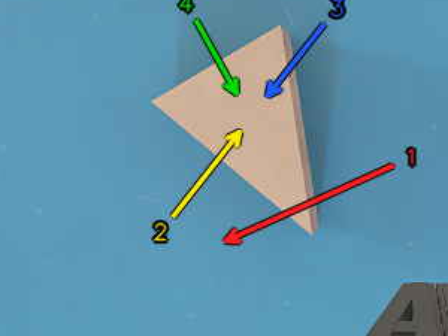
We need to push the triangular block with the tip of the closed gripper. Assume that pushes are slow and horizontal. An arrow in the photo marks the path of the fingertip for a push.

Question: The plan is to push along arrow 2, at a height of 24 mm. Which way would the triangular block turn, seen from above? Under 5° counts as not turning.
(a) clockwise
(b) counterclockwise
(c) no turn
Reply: c
